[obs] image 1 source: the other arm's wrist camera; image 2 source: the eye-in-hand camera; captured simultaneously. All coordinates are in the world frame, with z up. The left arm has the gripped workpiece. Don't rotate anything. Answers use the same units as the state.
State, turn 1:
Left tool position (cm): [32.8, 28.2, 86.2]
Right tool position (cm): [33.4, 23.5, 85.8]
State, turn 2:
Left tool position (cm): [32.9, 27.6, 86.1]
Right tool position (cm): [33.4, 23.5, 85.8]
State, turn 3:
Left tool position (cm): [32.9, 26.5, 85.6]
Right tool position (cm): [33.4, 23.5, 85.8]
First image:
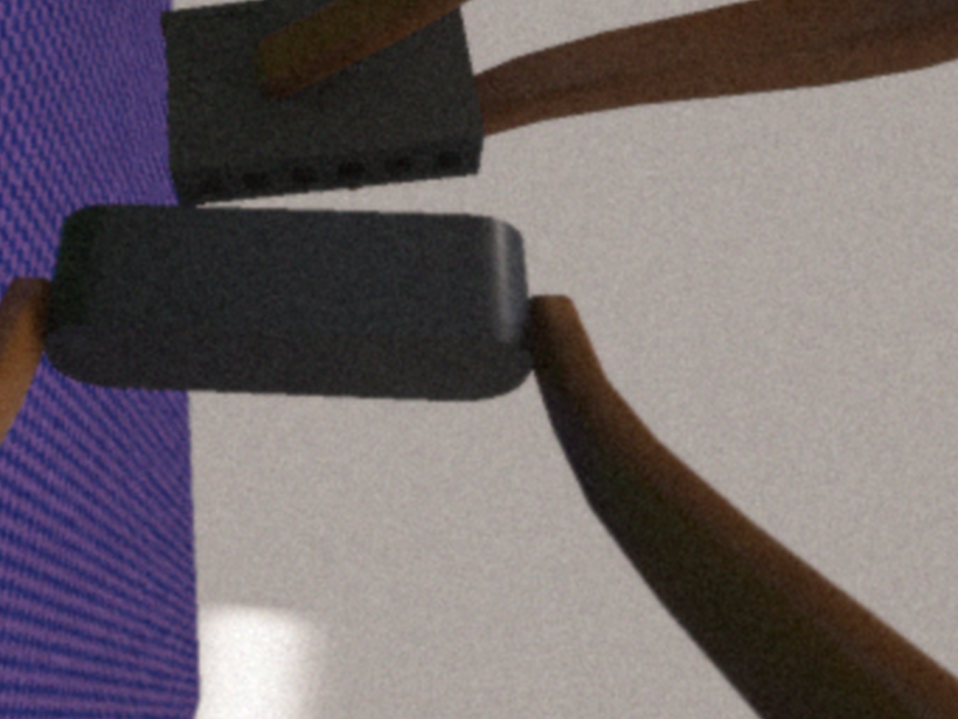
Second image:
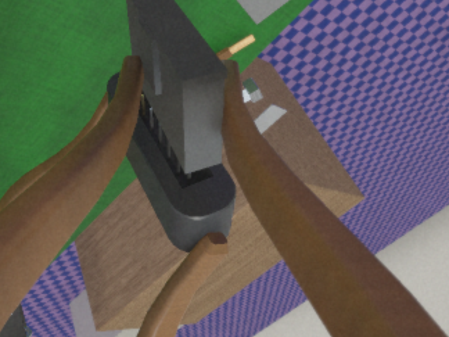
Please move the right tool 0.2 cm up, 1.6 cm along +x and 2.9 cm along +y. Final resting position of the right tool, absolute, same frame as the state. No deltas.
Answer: [35.0, 26.4, 86.0]
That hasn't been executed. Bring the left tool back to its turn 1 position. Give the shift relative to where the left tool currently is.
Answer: [-0.1, 1.7, 0.6]
